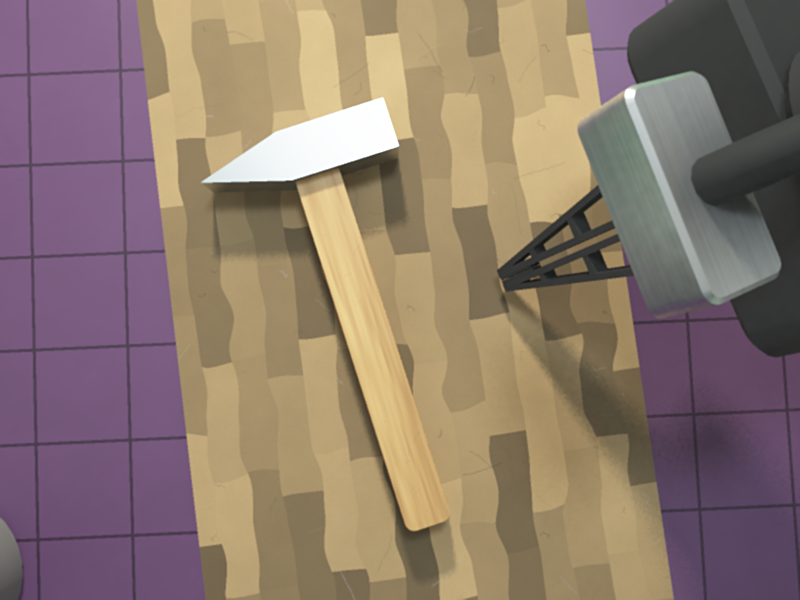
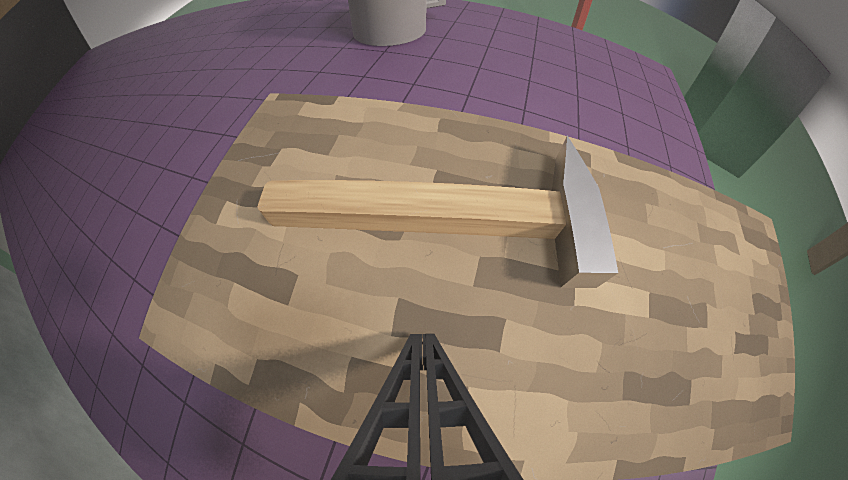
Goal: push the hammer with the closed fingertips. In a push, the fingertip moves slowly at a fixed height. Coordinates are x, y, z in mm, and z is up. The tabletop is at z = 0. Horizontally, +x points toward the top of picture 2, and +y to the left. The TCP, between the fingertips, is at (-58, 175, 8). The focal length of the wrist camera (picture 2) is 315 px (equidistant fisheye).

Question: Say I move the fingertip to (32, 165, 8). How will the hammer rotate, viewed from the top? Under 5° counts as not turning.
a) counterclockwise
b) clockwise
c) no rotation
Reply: b

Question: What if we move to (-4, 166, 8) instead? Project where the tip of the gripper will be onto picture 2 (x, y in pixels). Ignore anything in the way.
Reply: (438, 237)
